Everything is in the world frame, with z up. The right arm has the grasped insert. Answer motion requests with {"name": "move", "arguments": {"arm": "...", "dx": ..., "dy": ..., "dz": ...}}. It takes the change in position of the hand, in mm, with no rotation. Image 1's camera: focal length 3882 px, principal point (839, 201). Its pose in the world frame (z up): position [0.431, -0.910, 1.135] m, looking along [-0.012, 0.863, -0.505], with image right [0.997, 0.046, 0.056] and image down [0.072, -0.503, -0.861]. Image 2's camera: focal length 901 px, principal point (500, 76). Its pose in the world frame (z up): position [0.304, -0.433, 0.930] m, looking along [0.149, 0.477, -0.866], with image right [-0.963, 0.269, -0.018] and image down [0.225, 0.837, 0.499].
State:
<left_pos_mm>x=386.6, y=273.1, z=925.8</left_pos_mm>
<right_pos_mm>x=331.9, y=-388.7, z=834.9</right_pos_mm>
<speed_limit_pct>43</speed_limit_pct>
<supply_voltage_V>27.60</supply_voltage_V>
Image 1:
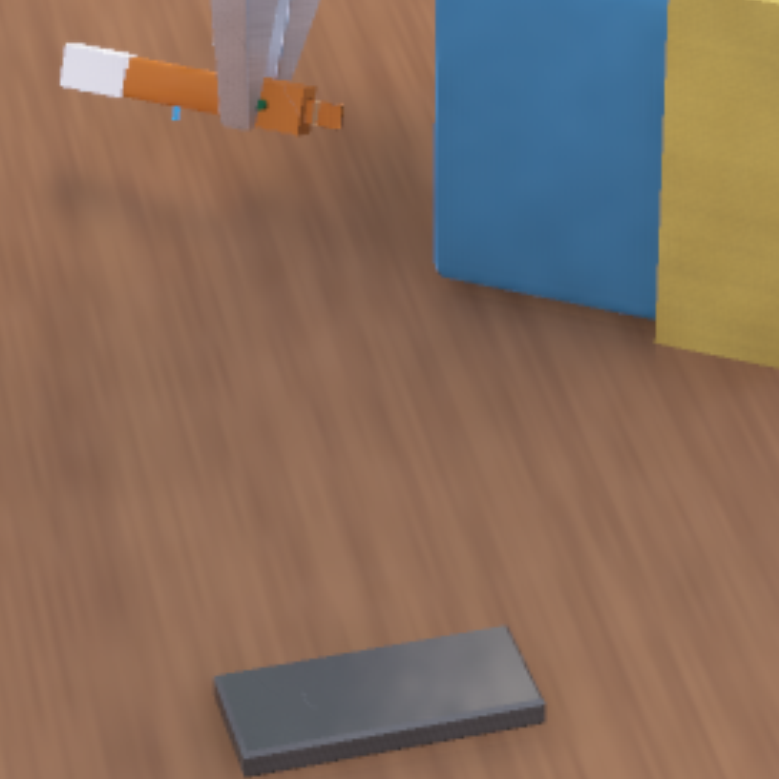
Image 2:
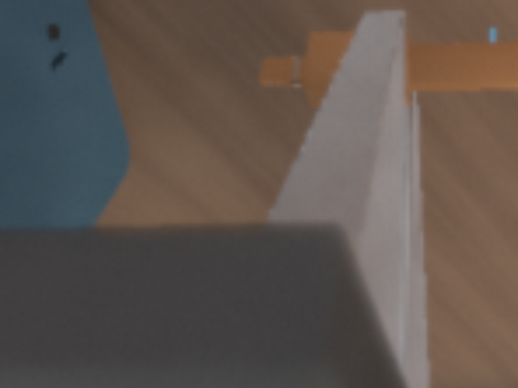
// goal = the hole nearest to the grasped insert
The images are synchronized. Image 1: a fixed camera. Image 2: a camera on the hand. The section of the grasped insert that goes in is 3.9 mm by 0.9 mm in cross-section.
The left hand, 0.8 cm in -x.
{"name": "move", "arguments": {"arm": "left", "dx": -8.0, "dy": 0.0, "dz": 0.0}}
